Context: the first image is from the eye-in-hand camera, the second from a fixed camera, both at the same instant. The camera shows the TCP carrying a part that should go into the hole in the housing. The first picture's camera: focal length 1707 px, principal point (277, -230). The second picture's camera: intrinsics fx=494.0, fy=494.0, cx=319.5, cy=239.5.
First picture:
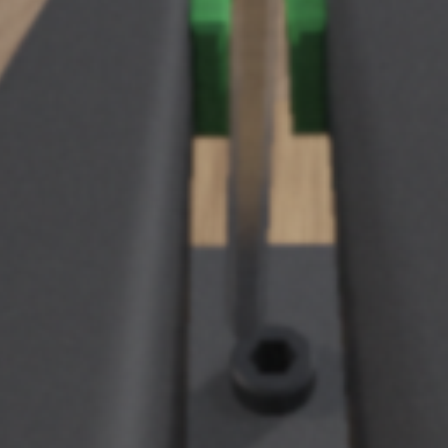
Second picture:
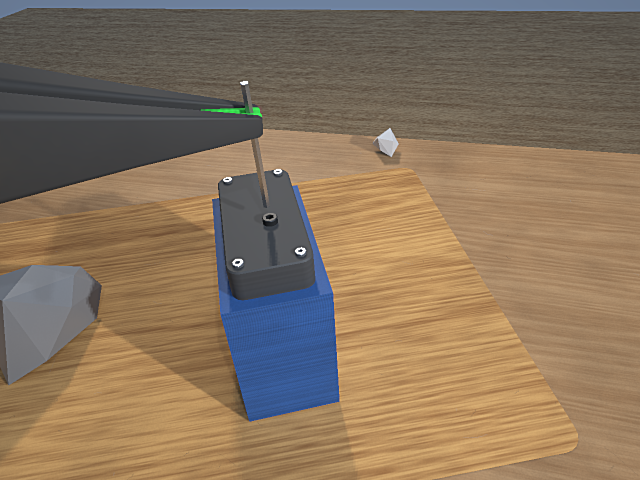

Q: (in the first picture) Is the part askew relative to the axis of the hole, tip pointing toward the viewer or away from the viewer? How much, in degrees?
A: 1° away
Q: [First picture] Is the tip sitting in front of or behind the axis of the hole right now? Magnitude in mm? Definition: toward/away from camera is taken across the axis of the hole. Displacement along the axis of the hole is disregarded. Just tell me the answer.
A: 0.5 mm in front
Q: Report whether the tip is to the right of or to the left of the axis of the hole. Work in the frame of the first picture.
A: left
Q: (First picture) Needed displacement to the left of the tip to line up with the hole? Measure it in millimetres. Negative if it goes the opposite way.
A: -2.2
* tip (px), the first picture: (244, 324)
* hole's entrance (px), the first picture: (273, 356)
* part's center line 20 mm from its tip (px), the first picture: (250, 151)
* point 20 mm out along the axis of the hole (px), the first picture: (269, 185)
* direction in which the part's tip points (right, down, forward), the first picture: [-0.03, 0.82, 0.57]
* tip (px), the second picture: (266, 206)
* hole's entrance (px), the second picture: (269, 216)
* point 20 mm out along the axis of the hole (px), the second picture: (264, 180)
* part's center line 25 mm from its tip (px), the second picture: (258, 160)
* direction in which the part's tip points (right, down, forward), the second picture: [0.07, 0.75, 0.66]
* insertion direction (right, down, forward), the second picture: [0.06, 0.78, 0.62]
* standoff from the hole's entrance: 4.8 mm
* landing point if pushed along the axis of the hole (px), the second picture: (268, 214)
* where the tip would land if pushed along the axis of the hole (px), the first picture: (246, 362)
